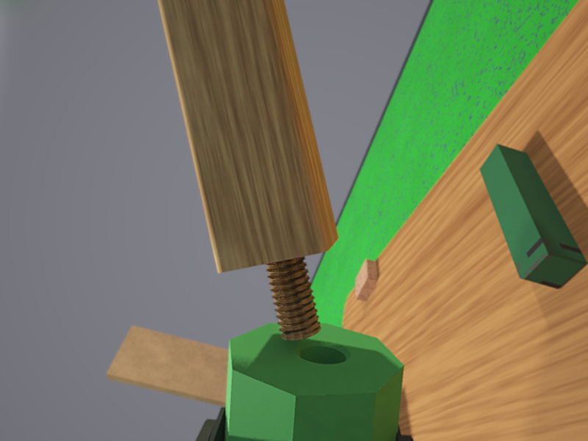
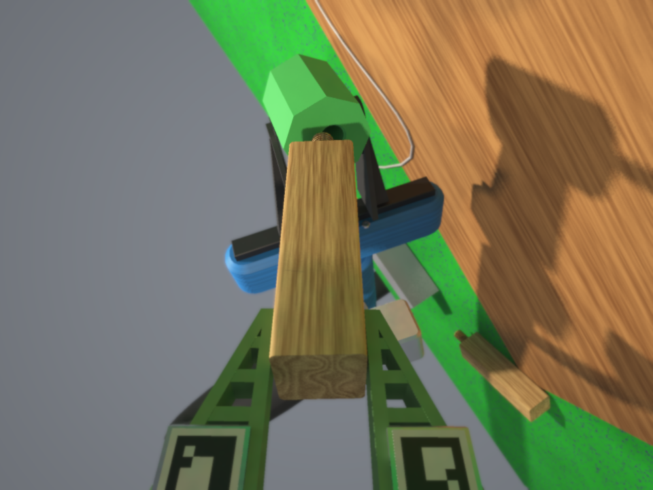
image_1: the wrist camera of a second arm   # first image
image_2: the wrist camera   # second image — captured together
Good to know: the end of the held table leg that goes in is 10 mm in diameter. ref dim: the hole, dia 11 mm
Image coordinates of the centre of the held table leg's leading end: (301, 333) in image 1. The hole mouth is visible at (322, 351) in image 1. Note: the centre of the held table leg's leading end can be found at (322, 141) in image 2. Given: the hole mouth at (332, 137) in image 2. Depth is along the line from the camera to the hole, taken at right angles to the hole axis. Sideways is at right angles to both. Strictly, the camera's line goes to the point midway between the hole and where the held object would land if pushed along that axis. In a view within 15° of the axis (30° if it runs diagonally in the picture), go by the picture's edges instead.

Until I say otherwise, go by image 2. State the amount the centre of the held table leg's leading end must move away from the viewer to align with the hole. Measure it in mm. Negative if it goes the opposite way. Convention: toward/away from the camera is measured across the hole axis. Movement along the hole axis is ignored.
3.2

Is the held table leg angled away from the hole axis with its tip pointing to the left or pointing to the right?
Right

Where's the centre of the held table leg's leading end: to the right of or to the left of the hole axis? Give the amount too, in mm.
Left, 4.5 mm

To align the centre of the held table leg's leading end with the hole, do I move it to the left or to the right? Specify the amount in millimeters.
Right, 4.5 mm

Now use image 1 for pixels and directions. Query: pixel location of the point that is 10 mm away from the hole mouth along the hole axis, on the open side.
(325, 309)

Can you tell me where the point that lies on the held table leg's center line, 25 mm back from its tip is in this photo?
(277, 229)

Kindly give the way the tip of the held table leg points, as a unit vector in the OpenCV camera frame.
[0.22, 0.98, 0.04]

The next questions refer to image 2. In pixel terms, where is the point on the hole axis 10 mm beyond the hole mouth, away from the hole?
(339, 149)

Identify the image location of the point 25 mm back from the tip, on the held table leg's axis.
(322, 176)

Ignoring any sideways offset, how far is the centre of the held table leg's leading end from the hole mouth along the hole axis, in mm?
3.3 mm

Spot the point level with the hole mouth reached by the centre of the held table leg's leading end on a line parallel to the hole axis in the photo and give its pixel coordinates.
(320, 138)

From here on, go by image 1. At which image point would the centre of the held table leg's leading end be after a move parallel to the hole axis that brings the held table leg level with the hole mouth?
(300, 346)

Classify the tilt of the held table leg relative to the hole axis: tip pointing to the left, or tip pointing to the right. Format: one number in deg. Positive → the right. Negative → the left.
16.8

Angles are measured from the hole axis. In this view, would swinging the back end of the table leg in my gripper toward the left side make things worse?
Yes
